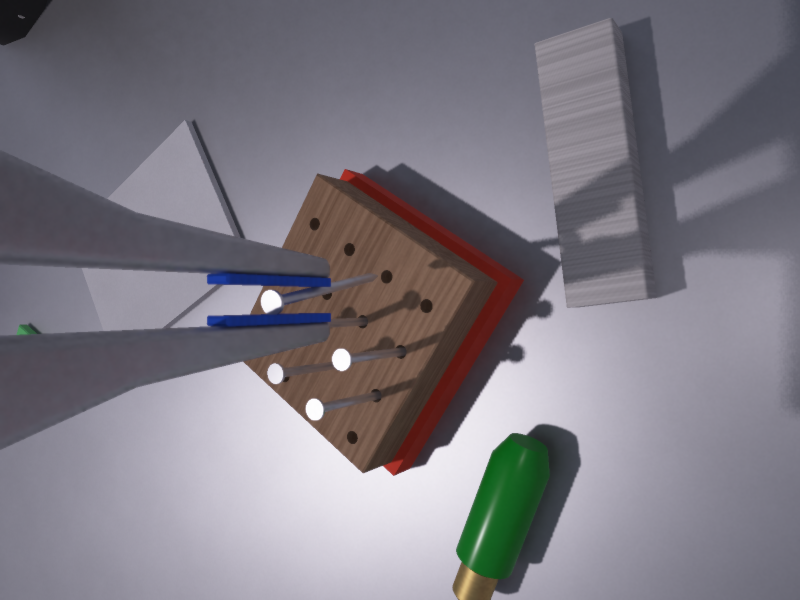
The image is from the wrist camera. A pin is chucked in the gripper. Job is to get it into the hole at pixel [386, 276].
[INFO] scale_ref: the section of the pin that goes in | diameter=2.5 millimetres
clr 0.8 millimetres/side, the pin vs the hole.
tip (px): [377, 275]
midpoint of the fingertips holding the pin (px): [321, 300]
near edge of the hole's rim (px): [392, 277]
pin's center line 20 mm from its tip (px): [336, 286]
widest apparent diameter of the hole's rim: 14 px
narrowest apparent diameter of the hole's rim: 12 px
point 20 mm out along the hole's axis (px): [347, 274]
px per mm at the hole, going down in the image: 3.4
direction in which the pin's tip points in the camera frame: [0.48, -0.16, 0.86]
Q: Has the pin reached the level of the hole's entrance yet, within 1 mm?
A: no
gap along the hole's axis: 14 mm
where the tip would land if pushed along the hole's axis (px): [403, 277]
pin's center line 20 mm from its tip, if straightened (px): [334, 273]
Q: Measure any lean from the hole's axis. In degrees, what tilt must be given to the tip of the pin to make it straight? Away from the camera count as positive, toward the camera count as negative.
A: -2°
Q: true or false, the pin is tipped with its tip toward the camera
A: false
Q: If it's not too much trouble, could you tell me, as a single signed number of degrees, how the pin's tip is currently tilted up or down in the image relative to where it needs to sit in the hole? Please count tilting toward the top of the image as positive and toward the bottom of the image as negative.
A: +9°
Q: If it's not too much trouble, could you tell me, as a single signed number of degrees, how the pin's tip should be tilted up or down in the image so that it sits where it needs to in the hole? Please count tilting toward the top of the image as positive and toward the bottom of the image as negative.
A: -9°
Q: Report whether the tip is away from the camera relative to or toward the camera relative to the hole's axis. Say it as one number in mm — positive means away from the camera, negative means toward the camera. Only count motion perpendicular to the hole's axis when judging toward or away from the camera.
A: -6
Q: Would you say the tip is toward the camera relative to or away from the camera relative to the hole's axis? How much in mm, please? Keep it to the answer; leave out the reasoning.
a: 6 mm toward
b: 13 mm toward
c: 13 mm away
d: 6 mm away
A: a
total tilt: 10 deg
